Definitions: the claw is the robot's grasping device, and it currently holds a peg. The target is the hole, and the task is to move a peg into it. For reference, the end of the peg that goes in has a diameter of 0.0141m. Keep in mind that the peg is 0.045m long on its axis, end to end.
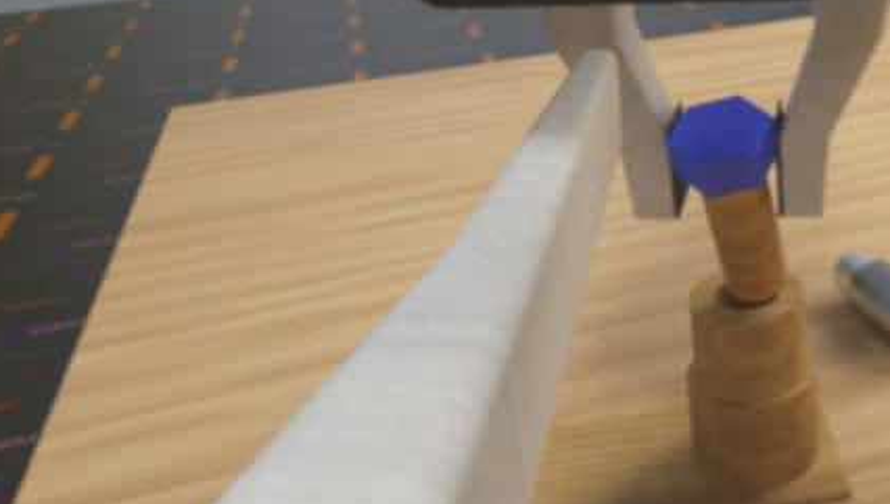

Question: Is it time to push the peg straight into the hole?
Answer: Not yet. Tilt the peg's tail end 7° to the right and 20° further from the camera, pivoting on its lower end. Shift the peg 3 mm to the left and 1 mm further from the camera. Then push it straight in.
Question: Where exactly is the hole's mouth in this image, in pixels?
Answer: (746, 293)
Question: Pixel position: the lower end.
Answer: (757, 280)
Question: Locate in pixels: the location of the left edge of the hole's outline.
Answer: (714, 295)
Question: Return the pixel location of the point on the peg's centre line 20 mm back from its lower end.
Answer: (742, 217)
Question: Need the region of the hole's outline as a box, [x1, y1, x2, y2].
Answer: [714, 278, 779, 309]
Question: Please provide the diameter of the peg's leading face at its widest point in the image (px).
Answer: 52
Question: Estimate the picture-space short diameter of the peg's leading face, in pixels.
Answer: 39
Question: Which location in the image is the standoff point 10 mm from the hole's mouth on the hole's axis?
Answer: (744, 253)
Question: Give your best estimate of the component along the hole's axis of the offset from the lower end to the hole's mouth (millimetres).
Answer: 4
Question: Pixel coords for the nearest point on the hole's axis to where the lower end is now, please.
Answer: (745, 279)
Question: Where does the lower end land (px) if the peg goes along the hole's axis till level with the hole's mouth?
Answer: (758, 294)
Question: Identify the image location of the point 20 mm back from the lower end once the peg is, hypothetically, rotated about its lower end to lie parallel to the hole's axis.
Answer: (753, 197)
